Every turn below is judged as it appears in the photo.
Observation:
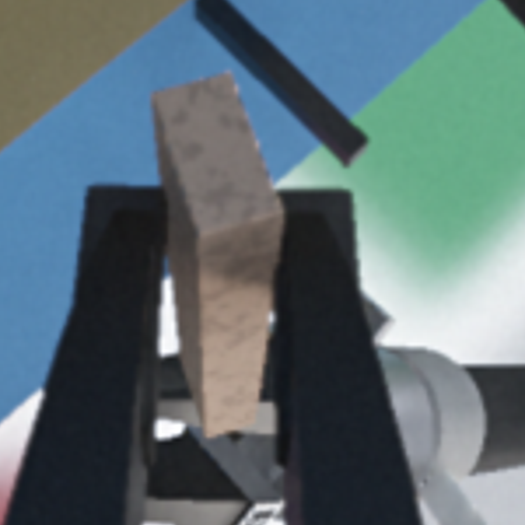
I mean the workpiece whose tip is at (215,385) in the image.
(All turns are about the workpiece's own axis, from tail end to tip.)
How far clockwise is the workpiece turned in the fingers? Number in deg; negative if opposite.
-18
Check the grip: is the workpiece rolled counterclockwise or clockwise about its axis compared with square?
counterclockwise
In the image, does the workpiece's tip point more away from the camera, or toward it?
away
